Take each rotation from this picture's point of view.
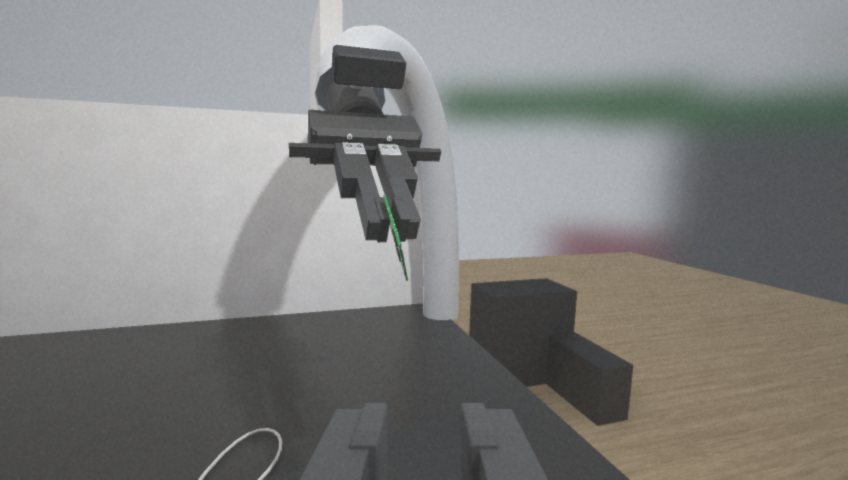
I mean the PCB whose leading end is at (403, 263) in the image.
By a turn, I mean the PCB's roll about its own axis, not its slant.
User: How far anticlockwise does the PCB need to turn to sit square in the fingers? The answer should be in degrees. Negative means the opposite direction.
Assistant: -17
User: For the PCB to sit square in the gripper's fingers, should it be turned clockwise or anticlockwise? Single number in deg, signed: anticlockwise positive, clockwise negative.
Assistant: -17
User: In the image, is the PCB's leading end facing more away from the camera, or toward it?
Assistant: toward
